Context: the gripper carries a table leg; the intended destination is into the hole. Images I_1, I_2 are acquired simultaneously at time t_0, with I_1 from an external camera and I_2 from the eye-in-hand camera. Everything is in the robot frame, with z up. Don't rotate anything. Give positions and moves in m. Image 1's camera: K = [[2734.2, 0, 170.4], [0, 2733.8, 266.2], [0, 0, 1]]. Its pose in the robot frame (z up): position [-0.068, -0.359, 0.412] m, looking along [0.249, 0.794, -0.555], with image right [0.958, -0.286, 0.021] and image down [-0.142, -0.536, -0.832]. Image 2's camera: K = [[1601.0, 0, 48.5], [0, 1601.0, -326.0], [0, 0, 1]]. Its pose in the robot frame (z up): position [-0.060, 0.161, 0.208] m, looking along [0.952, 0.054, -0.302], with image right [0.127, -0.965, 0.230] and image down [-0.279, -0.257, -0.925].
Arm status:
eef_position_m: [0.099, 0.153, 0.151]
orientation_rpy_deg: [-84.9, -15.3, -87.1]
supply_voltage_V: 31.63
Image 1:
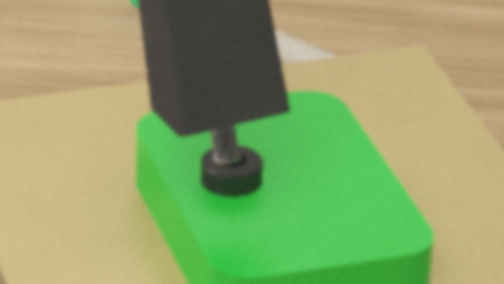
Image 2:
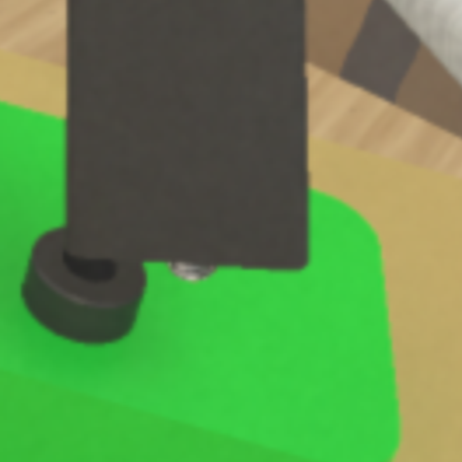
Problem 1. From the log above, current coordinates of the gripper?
[0.099, 0.153, 0.151]
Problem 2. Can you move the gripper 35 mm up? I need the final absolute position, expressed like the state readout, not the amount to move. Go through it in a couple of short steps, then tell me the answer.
Now at [0.099, 0.153, 0.151]
Move by [0.000, 0.000, 0.035]
x: 0.099 + 0.000 = 0.099
y: 0.153 + 0.000 = 0.153
z: 0.151 + 0.035 = 0.186
Answer: [0.099, 0.153, 0.186]
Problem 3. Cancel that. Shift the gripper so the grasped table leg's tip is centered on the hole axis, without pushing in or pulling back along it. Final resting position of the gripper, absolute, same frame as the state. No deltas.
[0.104, 0.164, 0.151]
